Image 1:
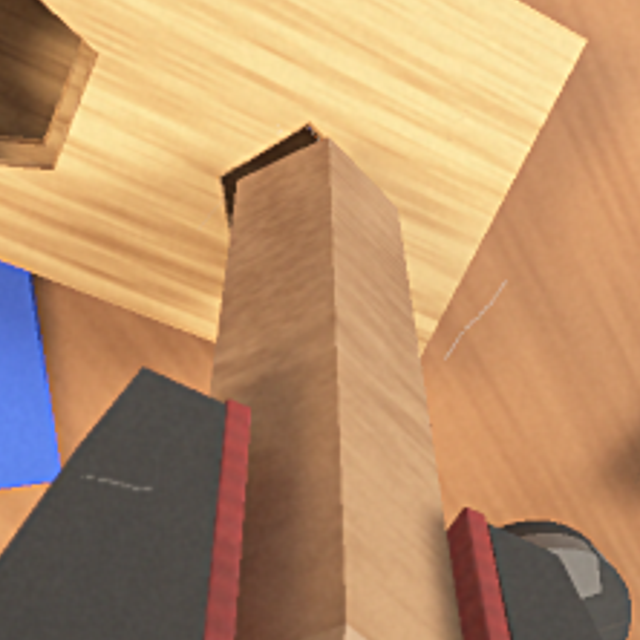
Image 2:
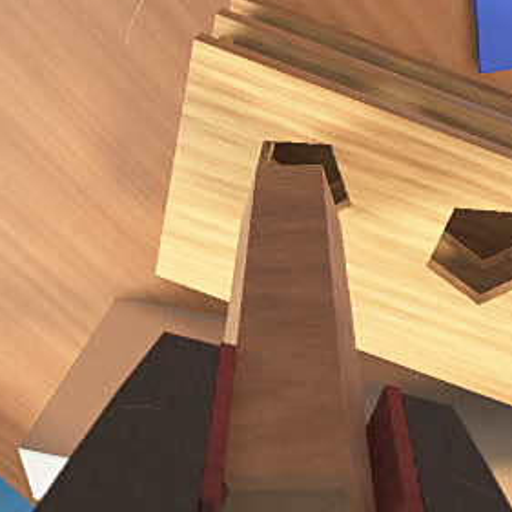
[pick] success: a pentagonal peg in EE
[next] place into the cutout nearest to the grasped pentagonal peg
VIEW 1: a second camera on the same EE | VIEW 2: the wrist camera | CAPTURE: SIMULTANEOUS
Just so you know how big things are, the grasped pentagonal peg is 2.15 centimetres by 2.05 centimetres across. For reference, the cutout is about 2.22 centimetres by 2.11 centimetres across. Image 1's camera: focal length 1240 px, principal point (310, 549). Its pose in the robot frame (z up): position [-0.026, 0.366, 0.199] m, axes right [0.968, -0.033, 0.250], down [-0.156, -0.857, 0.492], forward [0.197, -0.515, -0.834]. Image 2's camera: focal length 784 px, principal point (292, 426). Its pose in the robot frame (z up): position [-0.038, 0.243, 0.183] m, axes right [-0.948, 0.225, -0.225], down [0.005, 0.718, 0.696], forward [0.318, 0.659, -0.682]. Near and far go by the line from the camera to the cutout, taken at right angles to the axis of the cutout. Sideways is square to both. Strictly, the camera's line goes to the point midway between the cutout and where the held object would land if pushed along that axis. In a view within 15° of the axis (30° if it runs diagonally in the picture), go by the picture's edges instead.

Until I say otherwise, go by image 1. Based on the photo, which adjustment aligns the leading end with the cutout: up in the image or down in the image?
Down

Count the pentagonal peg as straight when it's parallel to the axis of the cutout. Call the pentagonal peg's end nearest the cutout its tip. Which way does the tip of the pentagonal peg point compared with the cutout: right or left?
Right

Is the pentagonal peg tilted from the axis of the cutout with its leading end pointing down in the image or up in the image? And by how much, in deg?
Up, 6 degrees

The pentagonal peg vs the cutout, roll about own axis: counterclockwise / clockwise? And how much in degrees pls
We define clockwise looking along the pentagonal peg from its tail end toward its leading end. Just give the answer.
Clockwise, 1 degree
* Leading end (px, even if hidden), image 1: (313, 216)
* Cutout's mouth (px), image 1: (296, 211)
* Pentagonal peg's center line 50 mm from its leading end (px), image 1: (314, 404)
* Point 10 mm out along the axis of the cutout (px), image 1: (314, 231)
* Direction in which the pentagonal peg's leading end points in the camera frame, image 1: [0.00, -0.60, 0.80]
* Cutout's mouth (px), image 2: (299, 185)
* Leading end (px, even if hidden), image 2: (290, 207)
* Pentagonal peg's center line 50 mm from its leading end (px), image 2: (289, 324)
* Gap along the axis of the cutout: 7 mm
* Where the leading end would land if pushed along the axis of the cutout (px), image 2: (297, 190)
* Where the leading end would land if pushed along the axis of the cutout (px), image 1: (300, 202)

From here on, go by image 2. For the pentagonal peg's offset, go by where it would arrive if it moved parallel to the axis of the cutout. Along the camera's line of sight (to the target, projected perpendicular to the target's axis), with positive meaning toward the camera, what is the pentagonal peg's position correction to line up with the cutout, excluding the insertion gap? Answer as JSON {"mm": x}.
{"mm": 1}

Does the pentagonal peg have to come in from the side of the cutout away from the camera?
Yes
